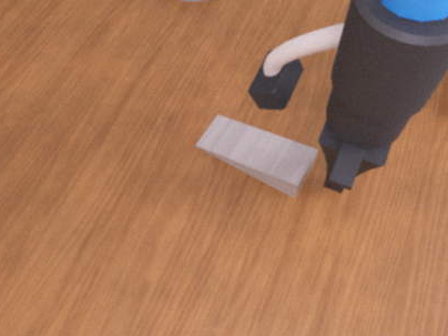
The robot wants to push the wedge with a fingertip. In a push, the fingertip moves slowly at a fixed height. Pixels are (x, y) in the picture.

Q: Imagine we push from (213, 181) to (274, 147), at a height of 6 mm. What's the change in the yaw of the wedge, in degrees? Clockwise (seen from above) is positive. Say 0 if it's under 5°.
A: 26
